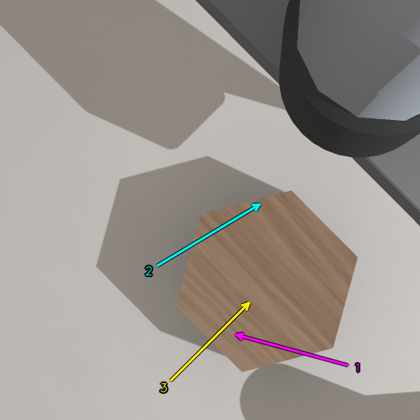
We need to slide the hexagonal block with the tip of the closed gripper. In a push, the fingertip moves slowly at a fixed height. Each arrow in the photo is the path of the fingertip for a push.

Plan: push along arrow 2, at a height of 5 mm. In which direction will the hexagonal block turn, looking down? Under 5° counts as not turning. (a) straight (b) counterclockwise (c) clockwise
c
